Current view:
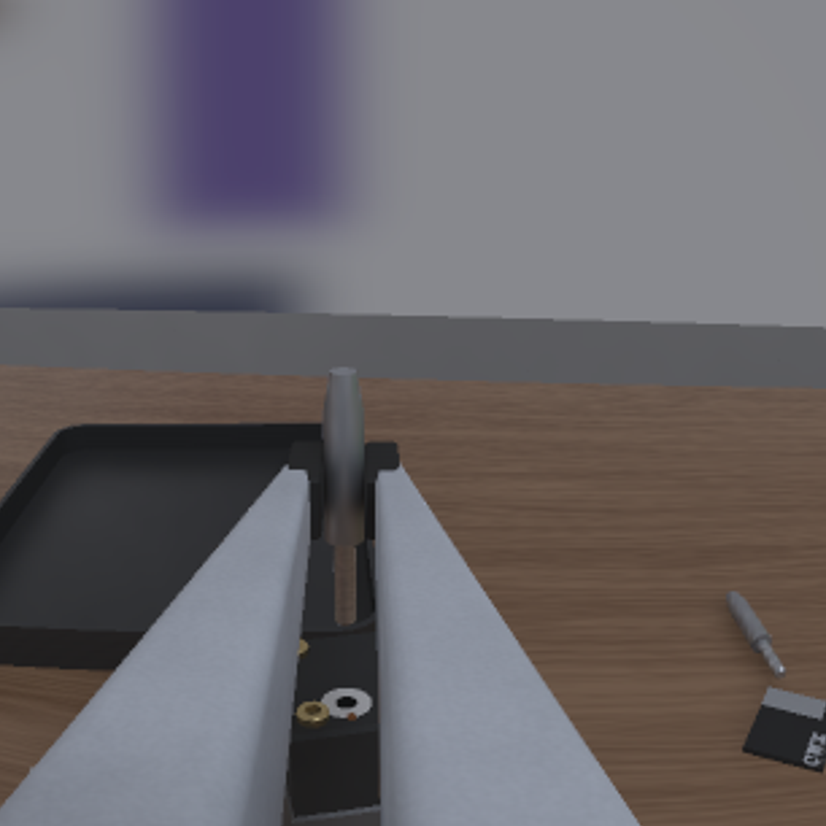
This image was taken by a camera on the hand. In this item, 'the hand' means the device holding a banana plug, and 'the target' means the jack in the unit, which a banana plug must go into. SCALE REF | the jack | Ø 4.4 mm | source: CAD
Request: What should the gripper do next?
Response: It's lined up and straight, so slide it straight in.
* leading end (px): x=345, y=621
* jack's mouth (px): x=346, y=702
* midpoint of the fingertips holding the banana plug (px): x=344, y=469
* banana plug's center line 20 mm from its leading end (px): x=344, y=528
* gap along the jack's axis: 20 mm
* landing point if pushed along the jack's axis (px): x=346, y=702
